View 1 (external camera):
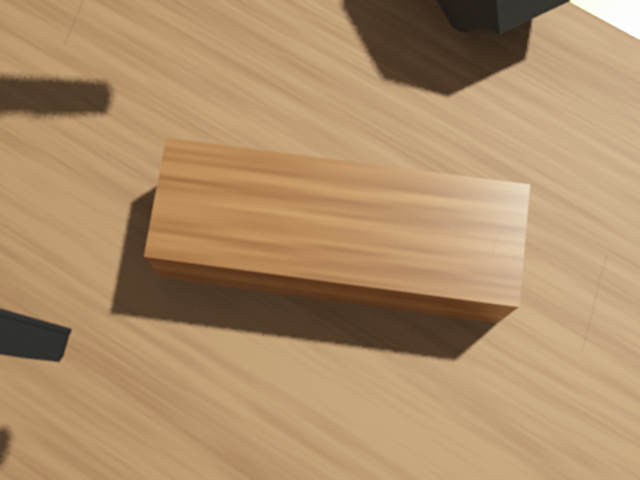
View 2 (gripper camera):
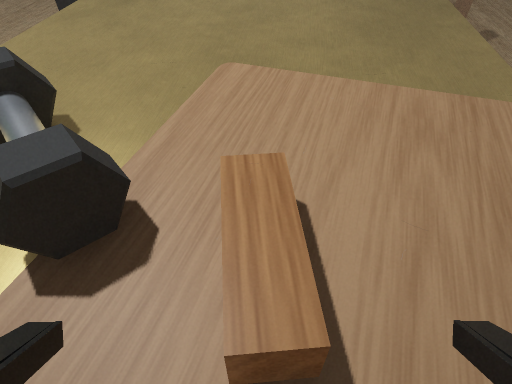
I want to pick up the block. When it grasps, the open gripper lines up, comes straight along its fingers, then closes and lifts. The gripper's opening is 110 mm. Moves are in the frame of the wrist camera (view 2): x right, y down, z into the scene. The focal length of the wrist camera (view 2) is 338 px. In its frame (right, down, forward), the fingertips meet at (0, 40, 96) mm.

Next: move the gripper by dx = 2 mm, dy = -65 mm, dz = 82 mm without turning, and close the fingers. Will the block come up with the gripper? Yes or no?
No

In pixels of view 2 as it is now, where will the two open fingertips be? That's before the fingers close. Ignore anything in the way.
(155, 145) and (364, 144)

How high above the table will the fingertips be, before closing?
52 mm
